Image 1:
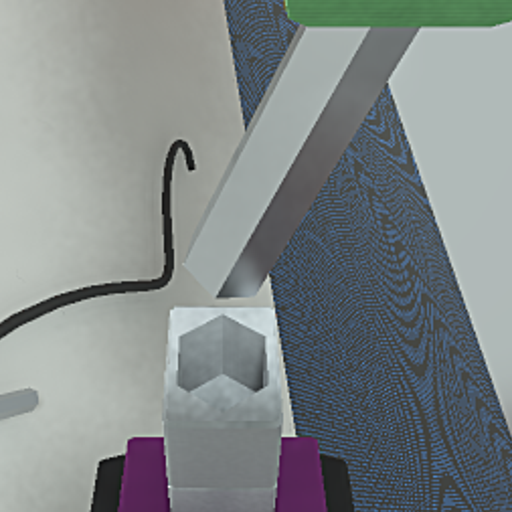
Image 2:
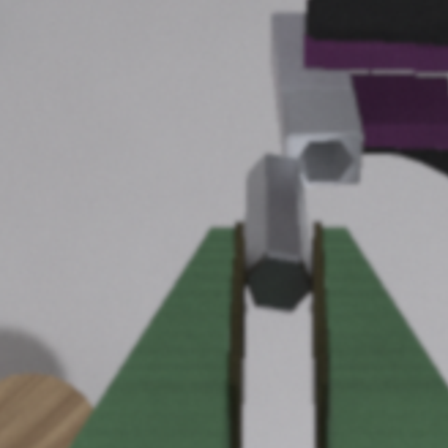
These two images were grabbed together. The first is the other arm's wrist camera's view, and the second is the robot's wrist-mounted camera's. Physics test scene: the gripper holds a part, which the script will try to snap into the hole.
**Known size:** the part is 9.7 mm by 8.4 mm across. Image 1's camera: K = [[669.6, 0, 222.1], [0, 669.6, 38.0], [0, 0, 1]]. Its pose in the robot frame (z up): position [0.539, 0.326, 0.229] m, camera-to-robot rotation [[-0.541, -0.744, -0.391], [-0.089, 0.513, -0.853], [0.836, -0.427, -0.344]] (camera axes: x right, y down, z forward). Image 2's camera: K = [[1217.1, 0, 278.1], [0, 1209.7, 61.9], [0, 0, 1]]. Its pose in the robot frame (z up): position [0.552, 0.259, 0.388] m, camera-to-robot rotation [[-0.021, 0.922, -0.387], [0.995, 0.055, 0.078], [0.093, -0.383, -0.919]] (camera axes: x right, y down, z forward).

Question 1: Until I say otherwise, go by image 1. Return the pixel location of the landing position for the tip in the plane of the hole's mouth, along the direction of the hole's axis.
[221, 287]
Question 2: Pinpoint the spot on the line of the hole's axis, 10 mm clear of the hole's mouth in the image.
[222, 299]
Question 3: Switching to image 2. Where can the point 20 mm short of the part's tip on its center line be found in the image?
[276, 219]
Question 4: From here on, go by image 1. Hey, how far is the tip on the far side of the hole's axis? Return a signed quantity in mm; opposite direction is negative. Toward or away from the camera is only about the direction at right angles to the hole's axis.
9
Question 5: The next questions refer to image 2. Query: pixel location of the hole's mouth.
[324, 161]
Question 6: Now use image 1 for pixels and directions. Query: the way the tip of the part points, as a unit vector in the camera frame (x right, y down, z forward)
[-0.36, 0.81, 0.47]
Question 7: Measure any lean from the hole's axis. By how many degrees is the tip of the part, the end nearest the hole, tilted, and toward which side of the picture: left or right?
21° to the left
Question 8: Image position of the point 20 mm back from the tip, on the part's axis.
[295, 134]
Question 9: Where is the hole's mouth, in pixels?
[222, 360]
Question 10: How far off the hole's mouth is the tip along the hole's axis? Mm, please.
3 mm
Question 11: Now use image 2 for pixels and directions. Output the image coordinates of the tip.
[275, 177]
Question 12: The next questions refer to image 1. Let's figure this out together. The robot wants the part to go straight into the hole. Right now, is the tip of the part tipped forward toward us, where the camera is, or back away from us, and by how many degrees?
Forward toward us, 3 degrees.
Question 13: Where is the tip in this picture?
[221, 268]
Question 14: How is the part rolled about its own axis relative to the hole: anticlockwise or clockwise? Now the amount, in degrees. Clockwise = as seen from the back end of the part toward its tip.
11 degrees clockwise
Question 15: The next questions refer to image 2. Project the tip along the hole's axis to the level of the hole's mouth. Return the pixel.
[273, 164]
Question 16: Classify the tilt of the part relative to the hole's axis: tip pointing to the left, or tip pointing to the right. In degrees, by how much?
1 degree right
